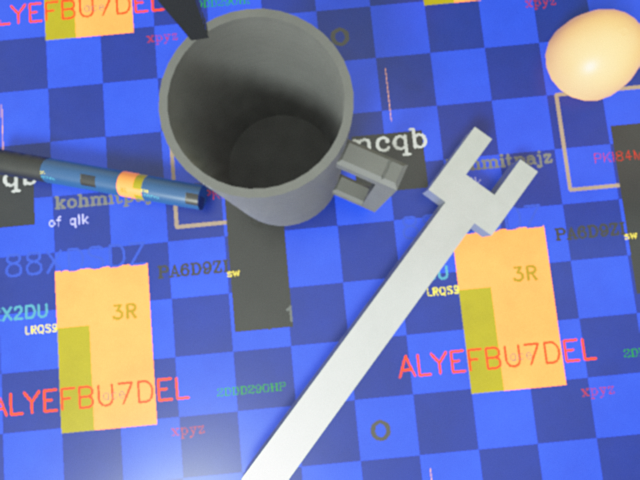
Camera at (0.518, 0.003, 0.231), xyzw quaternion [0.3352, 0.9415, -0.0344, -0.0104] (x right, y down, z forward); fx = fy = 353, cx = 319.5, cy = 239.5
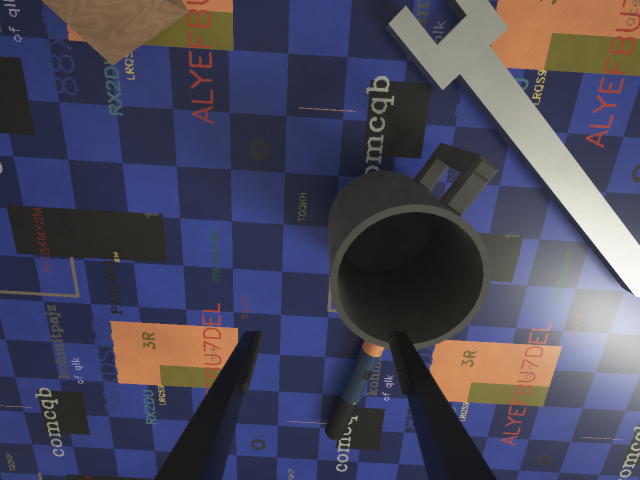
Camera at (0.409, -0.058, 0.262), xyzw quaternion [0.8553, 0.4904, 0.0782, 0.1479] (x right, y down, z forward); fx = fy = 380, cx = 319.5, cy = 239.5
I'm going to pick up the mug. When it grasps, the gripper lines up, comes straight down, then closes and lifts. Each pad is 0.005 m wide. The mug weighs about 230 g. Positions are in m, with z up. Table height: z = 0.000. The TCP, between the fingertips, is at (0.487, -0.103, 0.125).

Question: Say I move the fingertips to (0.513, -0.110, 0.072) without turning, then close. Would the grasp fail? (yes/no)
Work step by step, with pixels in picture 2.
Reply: Open fingertips: (291, 322) and (384, 322)
Their height above the table: 0.072 m
Way in: a finger hits the mug at (391, 348).
Answer: yes

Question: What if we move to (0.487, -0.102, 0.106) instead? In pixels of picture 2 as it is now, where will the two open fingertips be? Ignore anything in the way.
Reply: (270, 311) and (384, 311)

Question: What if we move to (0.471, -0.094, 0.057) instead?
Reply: (278, 241) and (370, 241)
